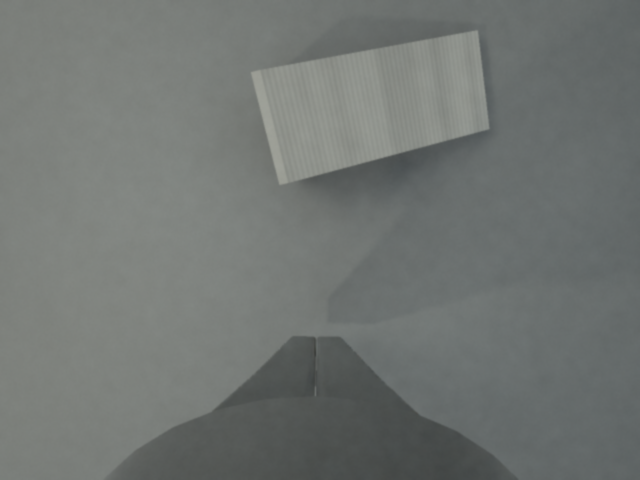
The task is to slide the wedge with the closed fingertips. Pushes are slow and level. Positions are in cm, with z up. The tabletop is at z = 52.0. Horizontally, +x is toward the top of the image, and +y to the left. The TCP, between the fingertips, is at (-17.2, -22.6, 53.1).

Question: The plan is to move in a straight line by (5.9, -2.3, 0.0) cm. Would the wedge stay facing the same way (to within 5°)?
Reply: No

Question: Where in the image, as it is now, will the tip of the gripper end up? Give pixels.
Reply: (410, 131)

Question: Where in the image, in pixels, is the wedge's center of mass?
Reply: (352, 111)

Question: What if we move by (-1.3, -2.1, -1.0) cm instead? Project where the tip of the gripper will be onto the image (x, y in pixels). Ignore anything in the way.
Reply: (384, 369)

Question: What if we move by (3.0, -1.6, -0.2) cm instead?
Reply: (375, 243)

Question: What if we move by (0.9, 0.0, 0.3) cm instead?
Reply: (316, 324)

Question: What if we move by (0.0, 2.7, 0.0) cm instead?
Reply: (220, 349)

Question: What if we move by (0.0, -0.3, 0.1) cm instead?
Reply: (326, 351)
